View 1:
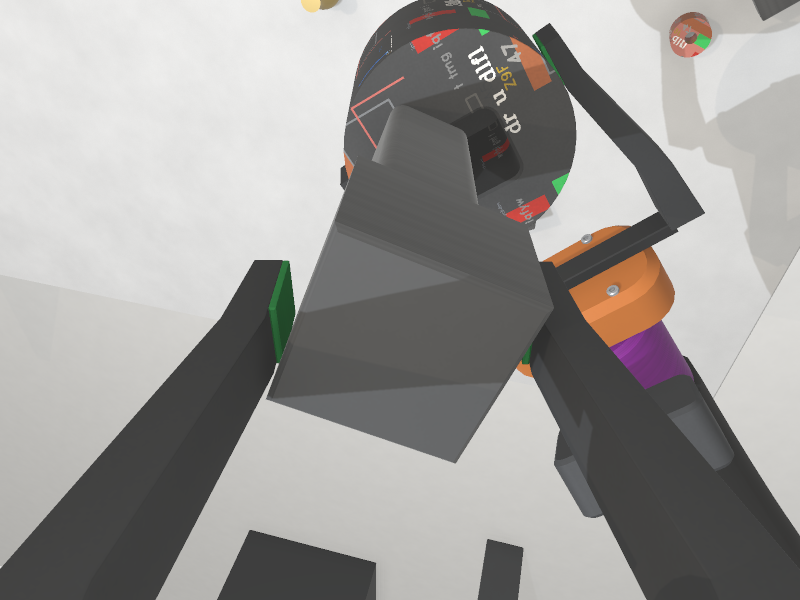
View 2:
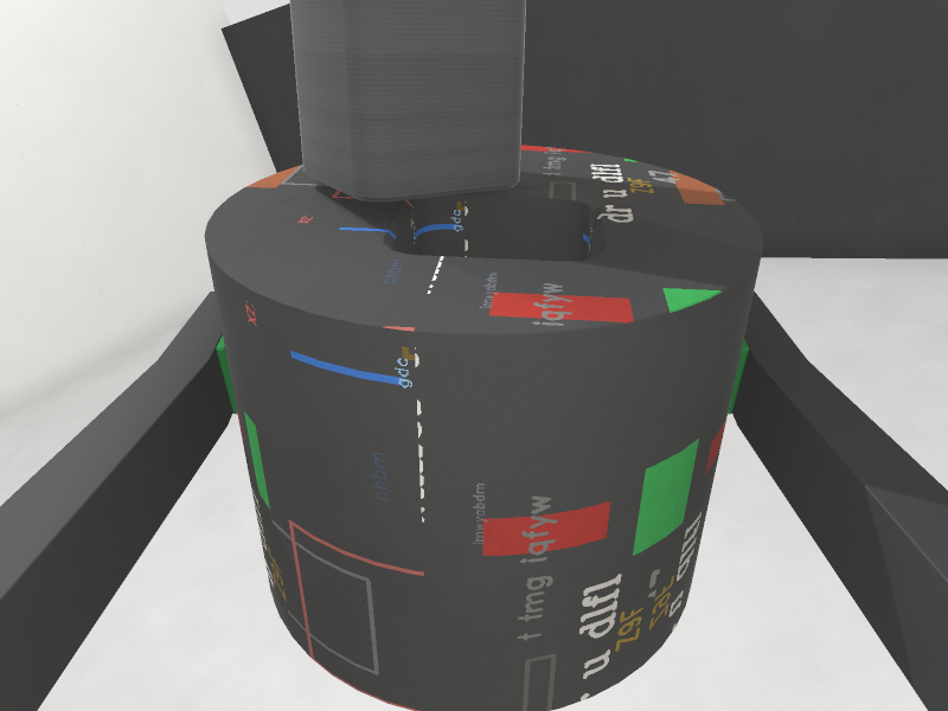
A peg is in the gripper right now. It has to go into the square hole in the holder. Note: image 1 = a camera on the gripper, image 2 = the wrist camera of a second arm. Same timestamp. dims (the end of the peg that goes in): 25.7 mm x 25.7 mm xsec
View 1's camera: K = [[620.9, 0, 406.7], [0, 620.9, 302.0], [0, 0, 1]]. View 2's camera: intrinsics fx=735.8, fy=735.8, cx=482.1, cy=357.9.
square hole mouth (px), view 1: [471, 159]
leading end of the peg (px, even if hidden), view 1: [417, 154]
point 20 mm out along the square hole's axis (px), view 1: [478, 185]
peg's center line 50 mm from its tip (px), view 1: [413, 213]
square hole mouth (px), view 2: [498, 219]
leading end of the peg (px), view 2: [409, 179]
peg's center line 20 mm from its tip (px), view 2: [406, 32]
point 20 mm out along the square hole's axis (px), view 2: [502, 60]
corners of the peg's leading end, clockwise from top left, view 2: [301, 173], [441, 161], [524, 186], [368, 204]
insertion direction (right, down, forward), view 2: [-0.01, 0.87, 0.50]
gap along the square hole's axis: 2 mm
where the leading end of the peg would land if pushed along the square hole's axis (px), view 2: [410, 191]
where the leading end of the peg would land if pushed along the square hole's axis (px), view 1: [417, 152]
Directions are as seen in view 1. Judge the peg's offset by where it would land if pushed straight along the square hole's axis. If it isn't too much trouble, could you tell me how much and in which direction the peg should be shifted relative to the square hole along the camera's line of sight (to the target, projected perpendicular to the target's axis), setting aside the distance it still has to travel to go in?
6 mm away from the camera
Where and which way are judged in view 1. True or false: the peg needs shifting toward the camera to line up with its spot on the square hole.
False
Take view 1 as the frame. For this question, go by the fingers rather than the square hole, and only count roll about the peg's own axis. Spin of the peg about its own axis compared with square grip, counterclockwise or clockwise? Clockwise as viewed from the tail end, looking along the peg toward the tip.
clockwise
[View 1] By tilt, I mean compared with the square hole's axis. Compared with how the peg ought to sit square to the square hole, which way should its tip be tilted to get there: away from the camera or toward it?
Toward it
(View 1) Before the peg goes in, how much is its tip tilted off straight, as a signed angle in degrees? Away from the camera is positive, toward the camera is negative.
+5.4°
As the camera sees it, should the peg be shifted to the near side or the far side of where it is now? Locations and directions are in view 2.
the near side
